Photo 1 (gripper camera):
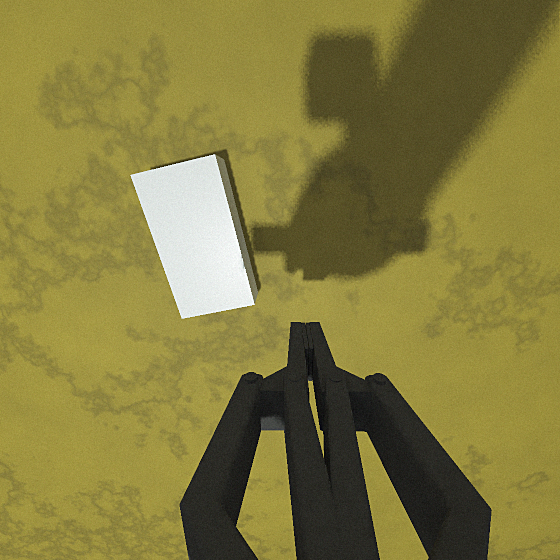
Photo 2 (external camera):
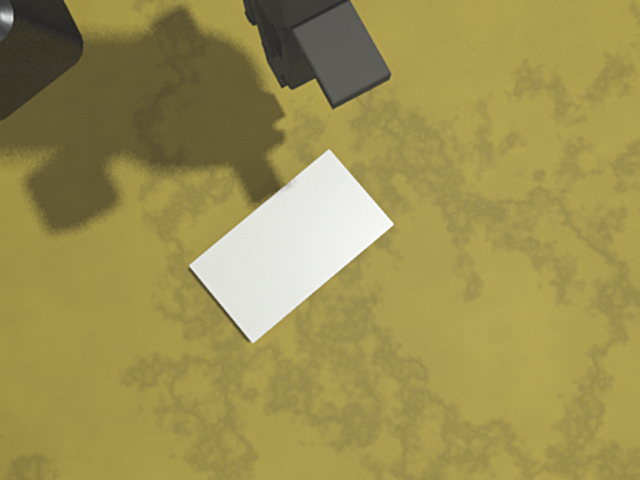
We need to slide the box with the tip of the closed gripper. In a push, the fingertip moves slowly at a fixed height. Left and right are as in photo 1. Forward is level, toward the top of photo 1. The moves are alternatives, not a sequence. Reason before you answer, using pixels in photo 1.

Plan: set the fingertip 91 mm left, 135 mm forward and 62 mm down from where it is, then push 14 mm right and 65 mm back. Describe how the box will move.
Center of mass: (202, 241)
Path: (152, 82) to (186, 195)
The line of the push goes through the center of mass.
That leaves almost no lever to turn it.
Answer: It slides along with almost no turn.

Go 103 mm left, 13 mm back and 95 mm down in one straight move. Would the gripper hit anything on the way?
Path of the gripper's tip: (304, 336) to (180, 294)
Height above the table: 78 mm to -18 mm
After 79 mm, a finger hits the box at (221, 297).
Answer: Yes.
